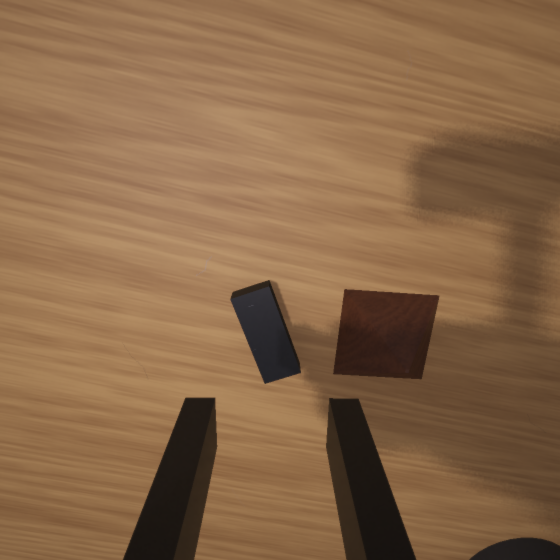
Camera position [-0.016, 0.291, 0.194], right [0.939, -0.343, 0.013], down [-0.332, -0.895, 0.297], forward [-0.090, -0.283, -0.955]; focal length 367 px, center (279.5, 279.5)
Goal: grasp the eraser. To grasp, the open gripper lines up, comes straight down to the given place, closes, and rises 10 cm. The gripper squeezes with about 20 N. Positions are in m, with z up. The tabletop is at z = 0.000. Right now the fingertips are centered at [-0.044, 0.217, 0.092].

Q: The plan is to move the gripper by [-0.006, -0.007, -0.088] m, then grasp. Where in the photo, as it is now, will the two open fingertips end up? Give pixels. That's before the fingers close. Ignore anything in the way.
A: [235, 330] and [298, 330]

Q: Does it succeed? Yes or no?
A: Yes

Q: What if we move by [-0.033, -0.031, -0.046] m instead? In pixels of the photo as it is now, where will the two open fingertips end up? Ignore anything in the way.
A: [192, 426] and [267, 427]

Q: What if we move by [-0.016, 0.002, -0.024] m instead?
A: [186, 386] and [277, 386]

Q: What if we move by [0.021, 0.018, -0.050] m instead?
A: [263, 297] and [345, 298]

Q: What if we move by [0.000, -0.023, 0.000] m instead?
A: [242, 470] and [346, 471]
